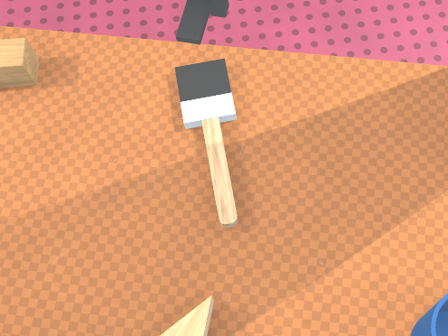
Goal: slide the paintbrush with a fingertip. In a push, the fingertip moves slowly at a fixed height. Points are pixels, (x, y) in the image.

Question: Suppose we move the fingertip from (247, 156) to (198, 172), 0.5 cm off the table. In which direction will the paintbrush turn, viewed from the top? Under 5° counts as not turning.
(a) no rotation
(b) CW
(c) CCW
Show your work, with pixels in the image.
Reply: In the image, it goes mostly left.
The center of mass is at (210, 121).
The push's line passes below the center of mass.
Pushing left, below the center of mass, turns it clockwise.
Answer: b
